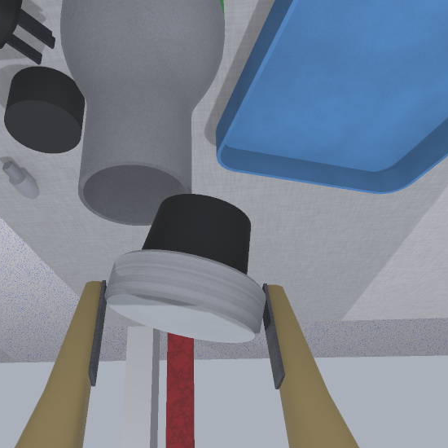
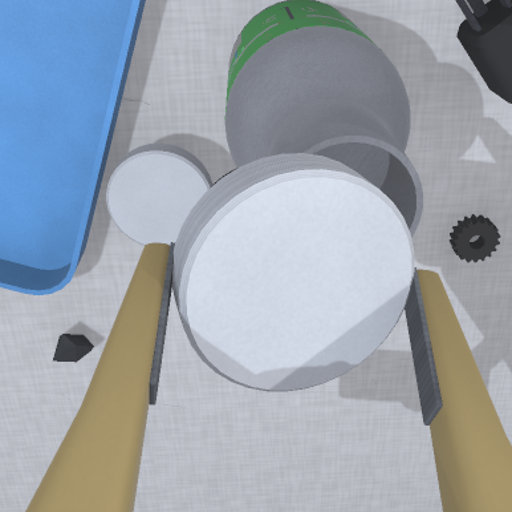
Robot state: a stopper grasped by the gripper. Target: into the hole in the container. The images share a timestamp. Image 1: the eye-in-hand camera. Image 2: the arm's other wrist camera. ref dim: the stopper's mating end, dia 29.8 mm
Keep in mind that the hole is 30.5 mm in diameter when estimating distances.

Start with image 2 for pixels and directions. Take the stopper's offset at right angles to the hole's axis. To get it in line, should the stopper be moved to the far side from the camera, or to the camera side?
To the far side from the camera, 5 mm.
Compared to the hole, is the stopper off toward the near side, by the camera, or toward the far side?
Toward the near side, 5 mm.
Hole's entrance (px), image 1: [135, 197]
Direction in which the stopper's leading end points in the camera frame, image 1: [0.24, -0.93, 0.29]
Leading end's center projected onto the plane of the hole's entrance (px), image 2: [256, 208]
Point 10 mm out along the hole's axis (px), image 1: [133, 227]
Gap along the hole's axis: 8 mm
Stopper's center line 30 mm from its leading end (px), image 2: [303, 290]
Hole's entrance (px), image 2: [348, 209]
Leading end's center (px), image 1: [204, 219]
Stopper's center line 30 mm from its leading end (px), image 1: [180, 319]
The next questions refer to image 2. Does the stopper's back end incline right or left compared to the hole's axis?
Right
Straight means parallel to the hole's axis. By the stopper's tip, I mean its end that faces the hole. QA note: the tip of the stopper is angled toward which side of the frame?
Left
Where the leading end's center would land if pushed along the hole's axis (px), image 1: [204, 194]
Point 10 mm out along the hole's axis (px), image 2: [355, 228]
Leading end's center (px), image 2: [257, 224]
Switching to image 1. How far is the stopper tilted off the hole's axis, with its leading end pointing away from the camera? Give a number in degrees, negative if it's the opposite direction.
-5
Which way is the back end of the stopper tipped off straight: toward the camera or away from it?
The back end is tipped away from the camera.
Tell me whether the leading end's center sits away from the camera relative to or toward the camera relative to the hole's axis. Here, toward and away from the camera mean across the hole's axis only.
Toward
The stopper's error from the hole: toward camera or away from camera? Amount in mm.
Toward camera, 2 mm.
